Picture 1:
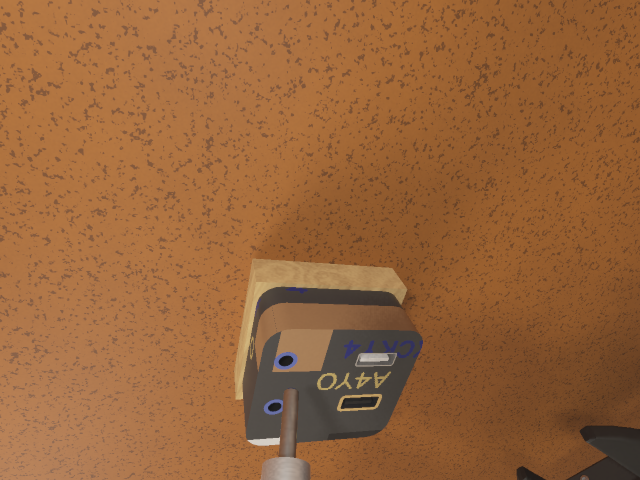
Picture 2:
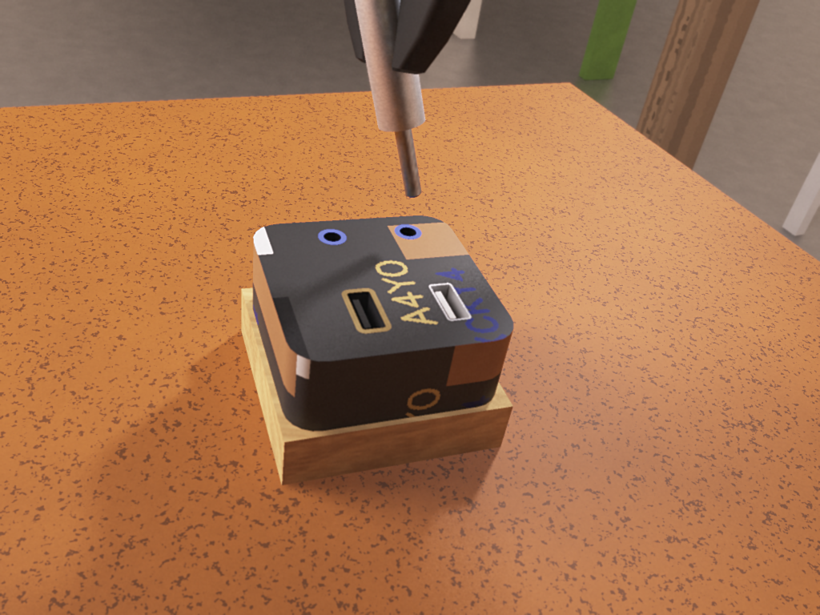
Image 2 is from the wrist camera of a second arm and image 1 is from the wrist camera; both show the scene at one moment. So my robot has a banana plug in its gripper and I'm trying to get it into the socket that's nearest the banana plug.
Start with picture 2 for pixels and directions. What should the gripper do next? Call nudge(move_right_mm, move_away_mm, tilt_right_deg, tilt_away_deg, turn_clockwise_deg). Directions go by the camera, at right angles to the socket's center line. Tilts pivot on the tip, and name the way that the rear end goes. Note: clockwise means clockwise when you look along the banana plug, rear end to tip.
nudge(0.0, -0.1, 17, -4, 0)
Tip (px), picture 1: (291, 390)
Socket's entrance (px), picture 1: (285, 360)
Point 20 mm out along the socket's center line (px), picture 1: (298, 423)
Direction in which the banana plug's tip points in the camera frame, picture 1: [0.01, -0.65, 0.76]
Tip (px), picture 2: (413, 195)
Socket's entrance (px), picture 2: (408, 231)
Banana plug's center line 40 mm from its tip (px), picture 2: (385, 23)
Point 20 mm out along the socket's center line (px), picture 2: (419, 159)
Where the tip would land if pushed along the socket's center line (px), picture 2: (408, 231)
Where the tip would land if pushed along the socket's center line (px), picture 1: (285, 360)
